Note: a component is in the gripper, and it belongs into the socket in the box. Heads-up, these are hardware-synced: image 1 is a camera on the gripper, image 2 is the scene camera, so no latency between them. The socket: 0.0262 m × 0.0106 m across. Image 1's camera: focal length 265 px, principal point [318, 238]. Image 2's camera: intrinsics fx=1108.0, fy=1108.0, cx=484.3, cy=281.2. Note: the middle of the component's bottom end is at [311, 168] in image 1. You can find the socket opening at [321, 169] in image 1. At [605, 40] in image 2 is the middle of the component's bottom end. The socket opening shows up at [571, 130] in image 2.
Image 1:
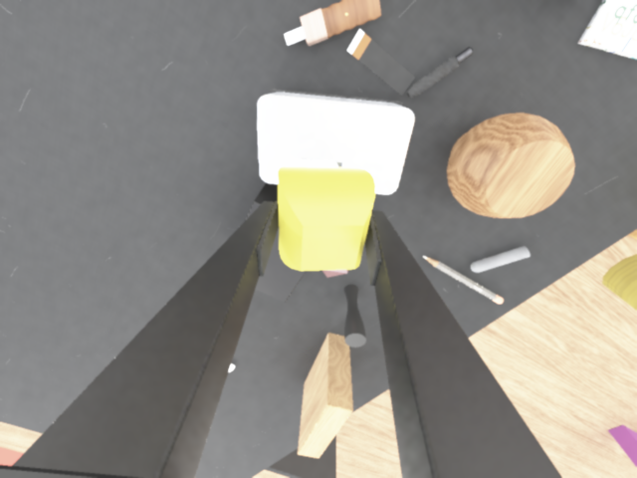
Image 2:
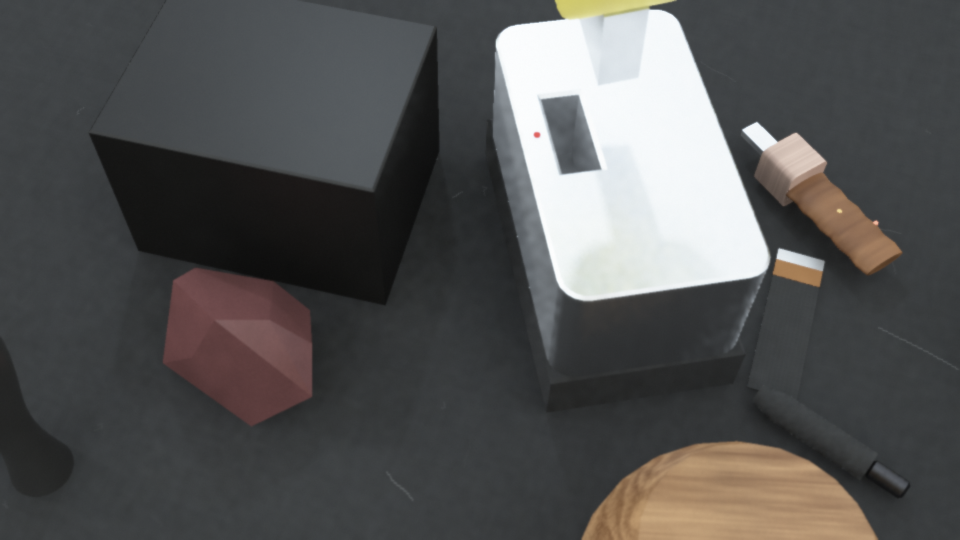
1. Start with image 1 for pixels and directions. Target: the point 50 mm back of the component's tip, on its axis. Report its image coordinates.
[323, 217]
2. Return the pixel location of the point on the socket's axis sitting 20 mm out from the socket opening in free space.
[320, 179]
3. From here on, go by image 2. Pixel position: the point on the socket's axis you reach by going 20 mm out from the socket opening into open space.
[577, 76]
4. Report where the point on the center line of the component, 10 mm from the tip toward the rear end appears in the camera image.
[607, 15]
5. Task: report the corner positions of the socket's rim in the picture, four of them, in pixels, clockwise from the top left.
[540, 96], [579, 91], [602, 166], [562, 172]
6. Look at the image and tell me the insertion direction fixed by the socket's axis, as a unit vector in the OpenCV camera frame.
[-0.02, 0.55, 0.84]
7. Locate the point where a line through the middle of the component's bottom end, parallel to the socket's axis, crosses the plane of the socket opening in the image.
[594, 111]
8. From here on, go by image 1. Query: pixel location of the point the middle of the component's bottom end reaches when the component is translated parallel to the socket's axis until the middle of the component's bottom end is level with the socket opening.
[313, 156]
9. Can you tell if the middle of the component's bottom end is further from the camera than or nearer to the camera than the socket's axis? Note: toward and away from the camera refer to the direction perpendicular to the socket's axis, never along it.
Nearer
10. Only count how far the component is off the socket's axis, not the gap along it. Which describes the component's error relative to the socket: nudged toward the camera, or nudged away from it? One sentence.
It's nudged toward the camera.
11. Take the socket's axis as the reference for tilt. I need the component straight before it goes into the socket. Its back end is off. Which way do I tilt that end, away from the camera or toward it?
Toward the camera.
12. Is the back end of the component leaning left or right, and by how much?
Right, 11°
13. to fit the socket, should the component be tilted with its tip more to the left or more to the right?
right
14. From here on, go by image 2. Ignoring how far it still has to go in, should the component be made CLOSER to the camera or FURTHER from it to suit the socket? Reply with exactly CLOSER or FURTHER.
CLOSER
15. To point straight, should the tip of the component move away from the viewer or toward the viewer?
toward
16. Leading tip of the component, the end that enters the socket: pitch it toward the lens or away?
Toward the lens
